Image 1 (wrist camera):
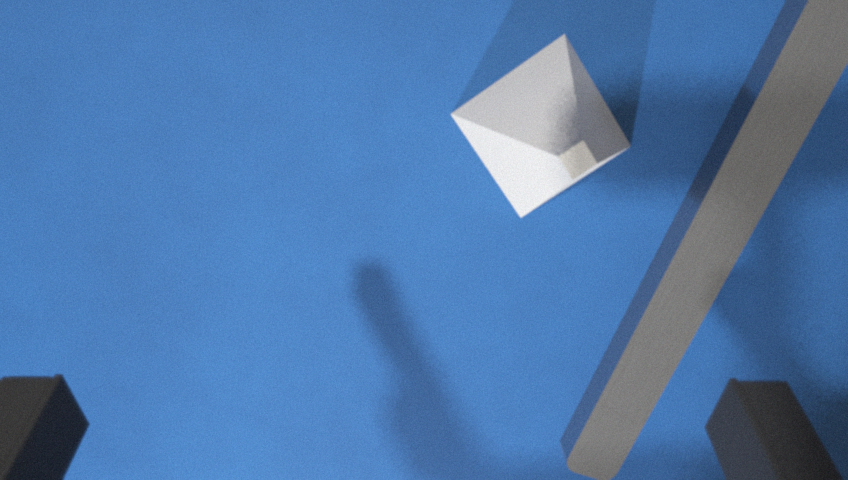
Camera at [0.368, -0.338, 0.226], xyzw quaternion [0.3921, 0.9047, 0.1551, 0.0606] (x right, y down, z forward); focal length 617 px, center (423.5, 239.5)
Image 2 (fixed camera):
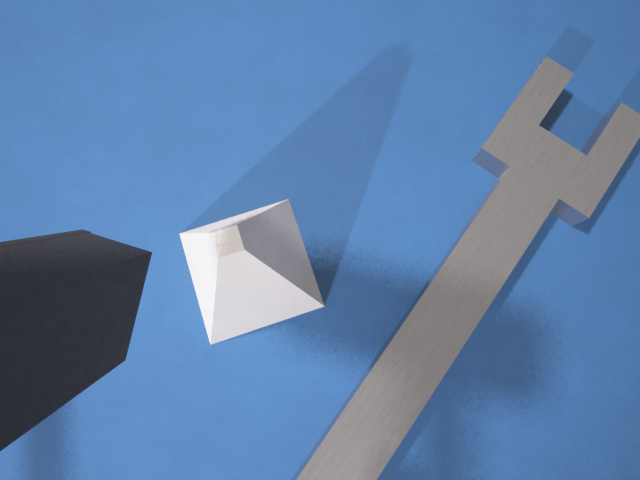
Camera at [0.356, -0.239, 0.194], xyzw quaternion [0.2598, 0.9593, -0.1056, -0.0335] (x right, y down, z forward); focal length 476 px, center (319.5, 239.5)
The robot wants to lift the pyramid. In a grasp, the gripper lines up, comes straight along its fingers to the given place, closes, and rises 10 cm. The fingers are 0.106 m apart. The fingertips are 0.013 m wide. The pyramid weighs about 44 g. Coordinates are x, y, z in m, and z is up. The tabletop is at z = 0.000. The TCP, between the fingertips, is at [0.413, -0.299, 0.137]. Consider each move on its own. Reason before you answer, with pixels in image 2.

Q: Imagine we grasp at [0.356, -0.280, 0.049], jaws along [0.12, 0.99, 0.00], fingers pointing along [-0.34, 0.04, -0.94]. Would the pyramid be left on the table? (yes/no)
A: Open fingertips: [191, 90] and [318, 393]
Their height above the table: 0.049 m
Way in: clear.
The fingers overlap it by 0.007 m from their tips.
Width at the pads: 0.012 m
Once gripped, the pads press on it about 20° from head-on.
Weight: about 44 g
Center of mass: [245, 262]
The pads can hold that.
Answer: no

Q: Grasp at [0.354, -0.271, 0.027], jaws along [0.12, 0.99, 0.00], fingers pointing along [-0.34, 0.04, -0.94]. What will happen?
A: Open fingertips: [223, 138] and [337, 409]
Their height above the table: 0.027 m
Way in: clear.
The fingers overlap it by 0.030 m from their tips.
Width at the pads: 0.028 m
Once gripped, the pads press on it about 20° from head-on.
Weight: about 44 g
Center of mass: [245, 262]
The pads can hold that.
Answer: It's held firmly, and lifts cleanly.
